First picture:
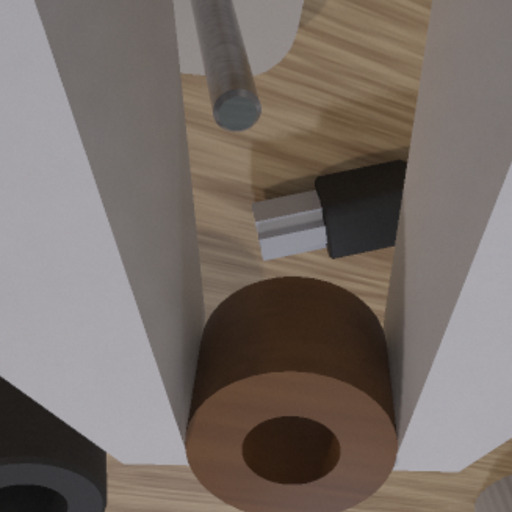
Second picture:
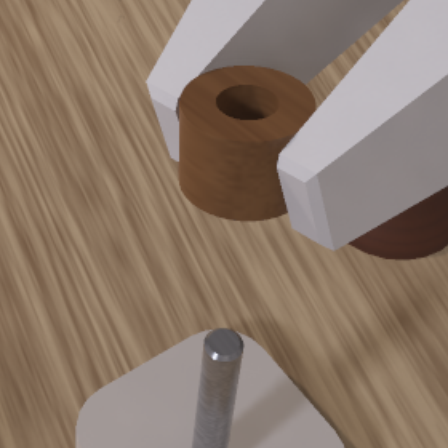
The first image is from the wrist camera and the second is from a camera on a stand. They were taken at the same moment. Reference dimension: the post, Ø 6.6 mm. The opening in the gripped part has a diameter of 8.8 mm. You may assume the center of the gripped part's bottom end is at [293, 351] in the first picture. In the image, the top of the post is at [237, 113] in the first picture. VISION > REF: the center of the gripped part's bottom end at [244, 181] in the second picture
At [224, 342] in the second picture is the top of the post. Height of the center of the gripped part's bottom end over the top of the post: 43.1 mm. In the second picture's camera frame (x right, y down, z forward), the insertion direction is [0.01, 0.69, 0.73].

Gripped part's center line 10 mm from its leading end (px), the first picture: [291, 420]
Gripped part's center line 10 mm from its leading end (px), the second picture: [246, 124]
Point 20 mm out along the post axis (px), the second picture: [233, 272]
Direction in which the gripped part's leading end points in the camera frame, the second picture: [0.04, 0.84, 0.54]
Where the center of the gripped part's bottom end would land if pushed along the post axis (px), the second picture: [222, 344]
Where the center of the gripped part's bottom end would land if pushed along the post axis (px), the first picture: [238, 117]
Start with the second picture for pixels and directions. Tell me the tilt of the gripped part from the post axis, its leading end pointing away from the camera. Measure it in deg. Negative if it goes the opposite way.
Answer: -13.2
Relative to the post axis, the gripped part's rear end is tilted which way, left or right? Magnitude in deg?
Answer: 4.0 deg left
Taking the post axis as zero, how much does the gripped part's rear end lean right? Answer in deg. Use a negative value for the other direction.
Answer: -4.0
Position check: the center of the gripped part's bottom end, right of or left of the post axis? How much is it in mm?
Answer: 0.3 mm left
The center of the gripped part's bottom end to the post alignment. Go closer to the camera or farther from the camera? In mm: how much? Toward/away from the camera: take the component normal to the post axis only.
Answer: 0.5 mm farther
